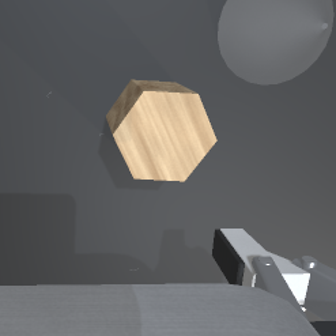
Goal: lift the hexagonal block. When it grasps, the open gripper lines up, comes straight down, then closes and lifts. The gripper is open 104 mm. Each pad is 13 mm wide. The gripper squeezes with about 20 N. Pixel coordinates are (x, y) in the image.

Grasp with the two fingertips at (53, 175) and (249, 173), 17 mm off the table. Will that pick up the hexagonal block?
No.
